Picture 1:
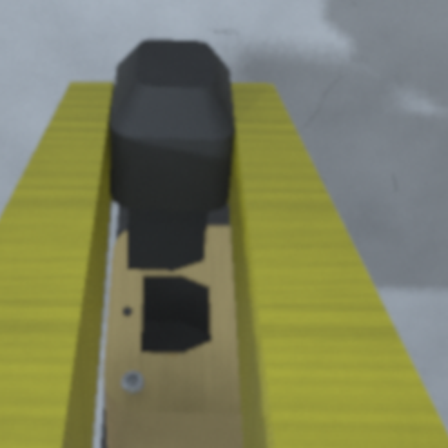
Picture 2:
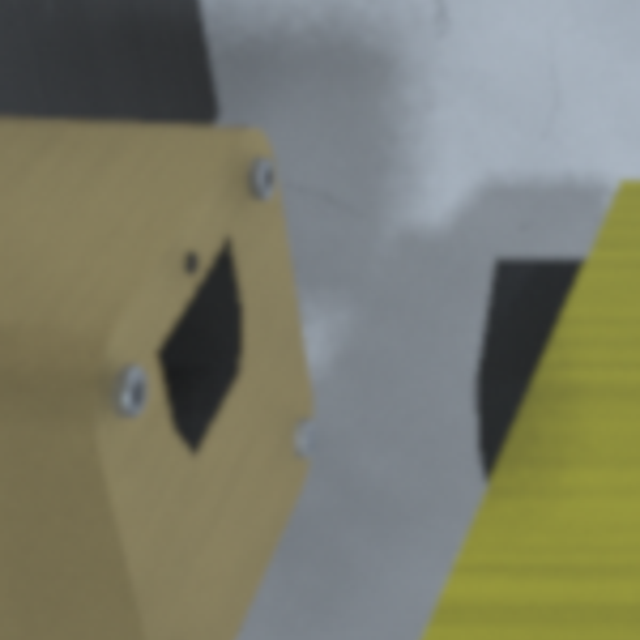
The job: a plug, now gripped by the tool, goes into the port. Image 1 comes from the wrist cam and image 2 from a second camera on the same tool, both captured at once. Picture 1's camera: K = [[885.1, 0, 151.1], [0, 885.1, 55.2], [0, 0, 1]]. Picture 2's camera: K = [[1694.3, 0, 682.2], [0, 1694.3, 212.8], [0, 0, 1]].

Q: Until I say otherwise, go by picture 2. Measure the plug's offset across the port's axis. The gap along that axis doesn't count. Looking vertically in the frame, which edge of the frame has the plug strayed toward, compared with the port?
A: The bottom edge
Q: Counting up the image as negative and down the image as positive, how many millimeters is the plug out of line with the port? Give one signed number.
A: +1 mm
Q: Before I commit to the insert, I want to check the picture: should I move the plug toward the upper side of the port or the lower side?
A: Move it toward the upper side in the picture.
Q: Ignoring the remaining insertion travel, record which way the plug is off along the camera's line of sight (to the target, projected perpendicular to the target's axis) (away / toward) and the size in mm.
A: Toward, 4 mm
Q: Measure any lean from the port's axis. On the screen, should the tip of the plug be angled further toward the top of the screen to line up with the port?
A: Yes
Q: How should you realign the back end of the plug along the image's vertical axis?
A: Tilt it down
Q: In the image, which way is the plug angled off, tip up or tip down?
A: Tip down
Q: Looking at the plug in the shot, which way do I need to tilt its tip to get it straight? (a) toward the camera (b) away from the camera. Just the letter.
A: b
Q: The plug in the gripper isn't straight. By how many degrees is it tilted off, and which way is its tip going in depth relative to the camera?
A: 6°, tip toward the camera
